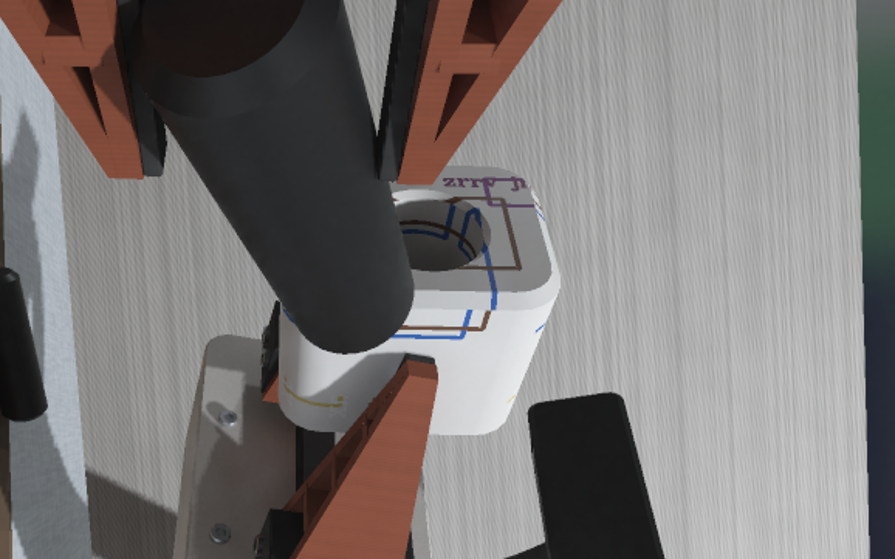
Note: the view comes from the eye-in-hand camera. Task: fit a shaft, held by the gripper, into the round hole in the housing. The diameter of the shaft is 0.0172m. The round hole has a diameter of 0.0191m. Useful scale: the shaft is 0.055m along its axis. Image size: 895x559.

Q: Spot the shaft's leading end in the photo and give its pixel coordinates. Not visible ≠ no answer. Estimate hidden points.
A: x=354, y=301
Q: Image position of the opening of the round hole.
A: x=426, y=228
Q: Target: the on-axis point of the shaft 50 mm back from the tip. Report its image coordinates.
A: x=242, y=46
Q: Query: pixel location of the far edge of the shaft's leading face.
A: x=357, y=258
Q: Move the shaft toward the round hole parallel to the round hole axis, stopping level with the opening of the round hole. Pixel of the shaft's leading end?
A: x=350, y=332
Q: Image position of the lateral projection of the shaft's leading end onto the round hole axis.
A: x=432, y=197
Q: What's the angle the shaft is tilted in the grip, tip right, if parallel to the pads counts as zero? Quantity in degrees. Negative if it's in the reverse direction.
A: +16
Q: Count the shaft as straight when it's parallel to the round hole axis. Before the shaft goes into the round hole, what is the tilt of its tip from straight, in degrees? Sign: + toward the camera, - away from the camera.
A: -25°
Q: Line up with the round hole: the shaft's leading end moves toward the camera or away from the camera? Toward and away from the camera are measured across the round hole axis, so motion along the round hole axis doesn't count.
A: Away
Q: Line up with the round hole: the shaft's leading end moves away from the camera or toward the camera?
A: Away
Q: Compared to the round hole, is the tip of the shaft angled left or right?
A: Right.
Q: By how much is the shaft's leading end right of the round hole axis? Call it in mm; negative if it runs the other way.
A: -8.9
